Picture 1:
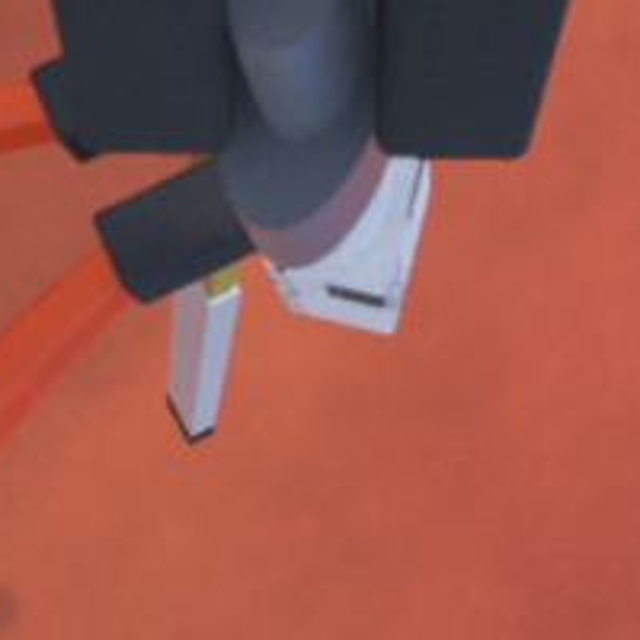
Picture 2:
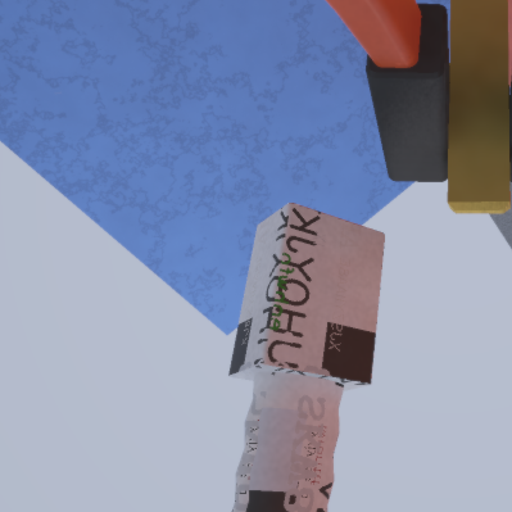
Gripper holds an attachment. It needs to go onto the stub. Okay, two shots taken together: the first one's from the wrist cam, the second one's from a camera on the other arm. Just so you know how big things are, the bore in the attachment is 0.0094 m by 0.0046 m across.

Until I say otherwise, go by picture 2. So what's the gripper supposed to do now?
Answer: Tilt the attachment's rear end 3 degrees right and 11 degrees farther from the camera, pivoting on its leading end. Turn it 44 degrees counterclockwise, as seen from its rear end. Shift the attachment 22.2 mm right and 5.5 mm closer to the camera. Then push it straight on.
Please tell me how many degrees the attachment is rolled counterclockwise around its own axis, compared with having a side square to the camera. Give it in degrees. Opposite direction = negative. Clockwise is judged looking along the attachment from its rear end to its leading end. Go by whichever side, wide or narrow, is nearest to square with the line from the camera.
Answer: -25
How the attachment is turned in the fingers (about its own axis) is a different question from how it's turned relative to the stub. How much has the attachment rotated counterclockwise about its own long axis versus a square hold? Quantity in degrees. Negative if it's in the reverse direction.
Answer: -14
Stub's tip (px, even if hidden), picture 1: [234, 70]
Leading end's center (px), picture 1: [358, 246]
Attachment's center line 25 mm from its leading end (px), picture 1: [343, 185]
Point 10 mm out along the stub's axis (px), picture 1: [239, 29]
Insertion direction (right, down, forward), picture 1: [-0.04, 0.35, 0.94]
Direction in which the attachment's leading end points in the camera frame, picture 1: [0.13, 0.25, 0.96]
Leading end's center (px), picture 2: [322, 228]
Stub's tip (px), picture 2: [479, 212]
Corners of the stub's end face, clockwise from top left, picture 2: [454, 210], [503, 210], [503, 213], [456, 213]
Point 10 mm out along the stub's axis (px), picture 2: [479, 283]
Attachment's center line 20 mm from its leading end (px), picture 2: [301, 369]
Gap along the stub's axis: 1.9 mm
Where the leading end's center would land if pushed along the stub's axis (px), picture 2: [322, 216]
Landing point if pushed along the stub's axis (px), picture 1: [355, 252]
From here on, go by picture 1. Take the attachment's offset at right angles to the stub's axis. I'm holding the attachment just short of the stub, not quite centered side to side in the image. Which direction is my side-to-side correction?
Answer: Leftward.
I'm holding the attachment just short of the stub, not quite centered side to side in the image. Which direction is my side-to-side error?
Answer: Rightward.
